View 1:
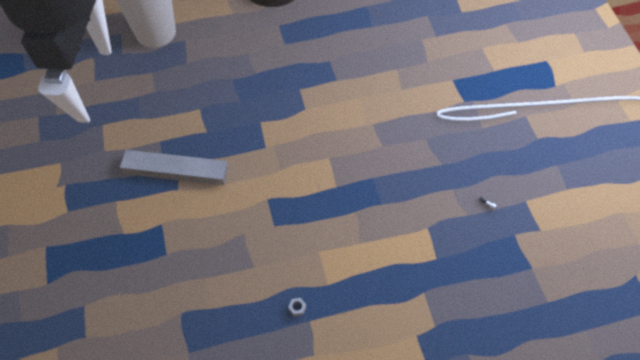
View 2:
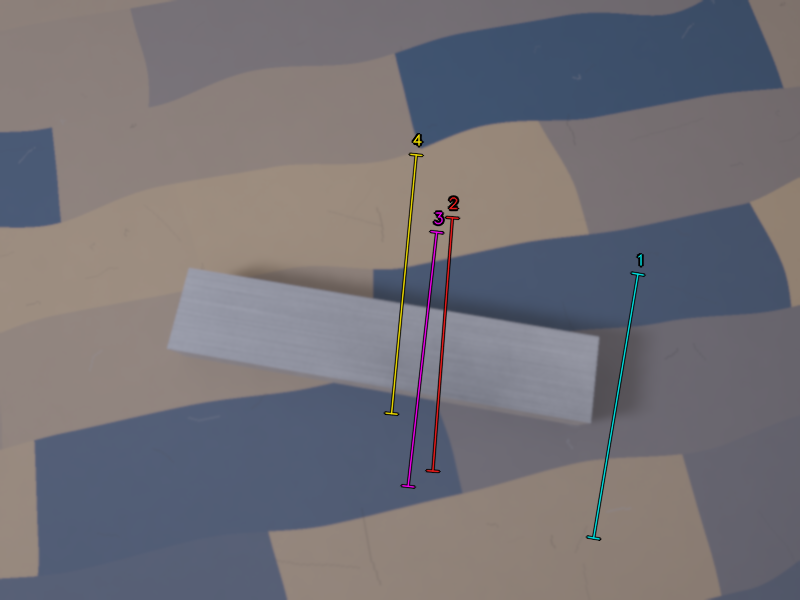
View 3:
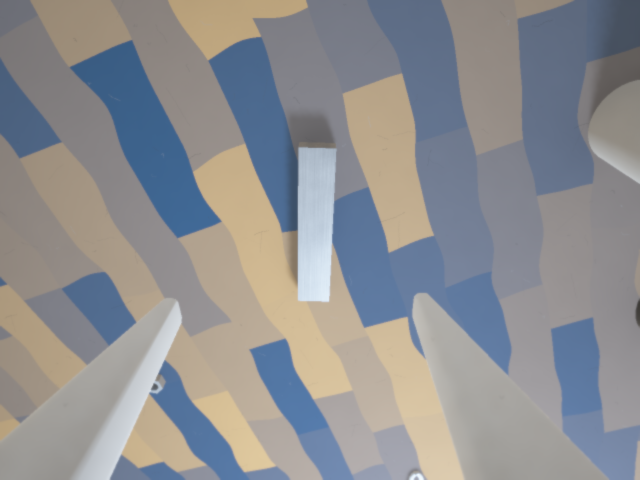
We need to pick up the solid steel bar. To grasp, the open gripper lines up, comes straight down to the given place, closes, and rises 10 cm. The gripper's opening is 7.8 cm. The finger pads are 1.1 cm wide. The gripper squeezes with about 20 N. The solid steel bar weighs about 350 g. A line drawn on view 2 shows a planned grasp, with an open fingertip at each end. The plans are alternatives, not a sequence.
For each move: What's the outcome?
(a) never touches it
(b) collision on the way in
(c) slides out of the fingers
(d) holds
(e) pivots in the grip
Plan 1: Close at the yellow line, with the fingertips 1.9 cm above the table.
a
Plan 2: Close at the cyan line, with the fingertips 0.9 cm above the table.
a
